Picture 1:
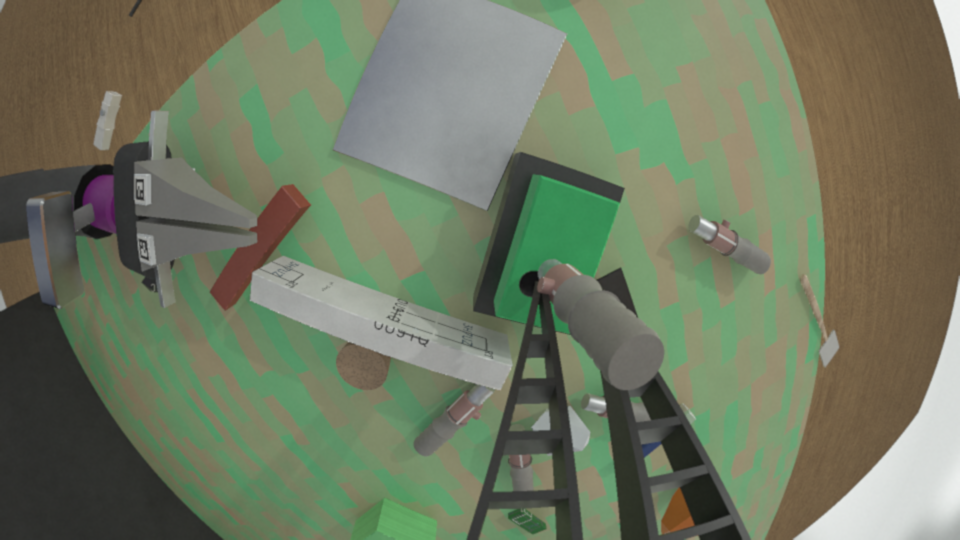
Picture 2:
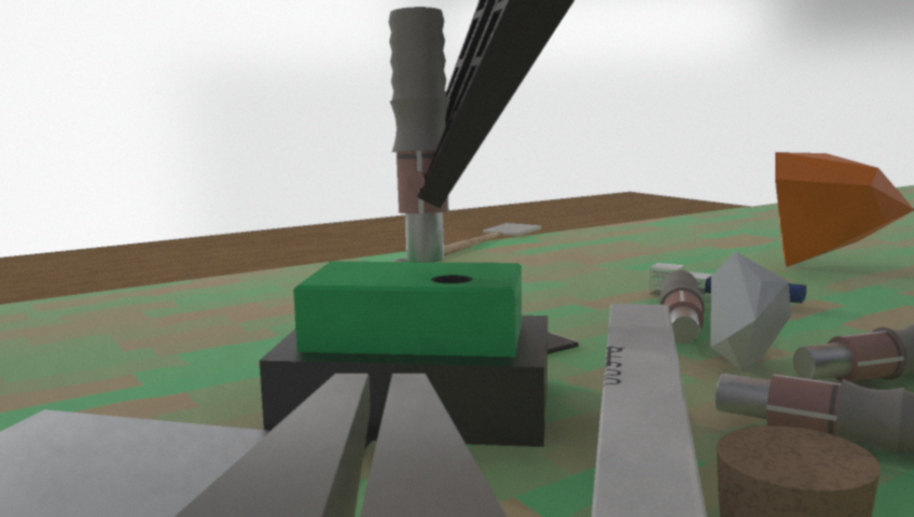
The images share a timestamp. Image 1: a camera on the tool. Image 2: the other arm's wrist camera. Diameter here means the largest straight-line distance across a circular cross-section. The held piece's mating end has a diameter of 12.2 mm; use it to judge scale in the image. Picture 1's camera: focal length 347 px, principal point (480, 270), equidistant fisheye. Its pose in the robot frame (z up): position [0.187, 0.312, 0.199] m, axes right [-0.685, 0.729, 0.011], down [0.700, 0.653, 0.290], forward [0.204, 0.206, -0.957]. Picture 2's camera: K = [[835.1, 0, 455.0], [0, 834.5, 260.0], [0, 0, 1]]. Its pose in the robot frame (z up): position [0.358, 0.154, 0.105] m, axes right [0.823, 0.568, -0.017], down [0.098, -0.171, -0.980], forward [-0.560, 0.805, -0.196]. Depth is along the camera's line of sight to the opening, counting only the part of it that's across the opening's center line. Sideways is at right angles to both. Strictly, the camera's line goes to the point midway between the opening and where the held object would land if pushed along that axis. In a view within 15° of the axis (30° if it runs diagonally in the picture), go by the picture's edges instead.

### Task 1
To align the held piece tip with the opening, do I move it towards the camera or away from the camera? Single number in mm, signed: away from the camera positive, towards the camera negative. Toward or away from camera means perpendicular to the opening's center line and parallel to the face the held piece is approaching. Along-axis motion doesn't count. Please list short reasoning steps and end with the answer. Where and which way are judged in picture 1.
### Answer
Picture 1: leading end at (550, 271), opening at (532, 284)
Picture 2: leading end at (425, 260), opening at (451, 279)
Let g be the gap along the axis, d the offset away from picture 1's camera, and s the offset to the right in picture 1
s ≈ 9.9 mm
In picture 1 it looks -1.5 mm out along the axis: 0.36 g + 0.93 d - 0.08 s = -1.5
In picture 2 it looks 6.2 mm out along the axis: 0.98 g + 0.14 d + 0.17 s = 6.2
Solving: g = 5.0 mm, d = -2.7 mm
So: 2.7

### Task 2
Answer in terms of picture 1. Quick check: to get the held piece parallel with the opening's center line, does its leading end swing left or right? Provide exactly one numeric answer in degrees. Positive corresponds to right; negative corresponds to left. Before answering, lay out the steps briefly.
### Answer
Leading end at (550, 271)
50 mm back along its center line: (594, 316)
If it were straight, that would be at (582, 318)
The difference has a component of 11.6 px right
At about 3.1 px/mm, that's 11.6 / 3.1 = 3.7 mm
Its tail end leans asin(3.7 / 50) = 4° that way, so its leading end points left
So: 4
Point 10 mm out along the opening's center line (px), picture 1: (536, 291)
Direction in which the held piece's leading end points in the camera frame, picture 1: [-0.10, -0.28, 0.95]
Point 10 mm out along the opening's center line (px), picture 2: (451, 248)
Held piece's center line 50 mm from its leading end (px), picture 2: (419, 105)
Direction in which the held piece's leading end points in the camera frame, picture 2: [0.03, 0.99, 0.11]
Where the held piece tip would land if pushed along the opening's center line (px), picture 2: (426, 275)
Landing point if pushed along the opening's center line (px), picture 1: (548, 268)
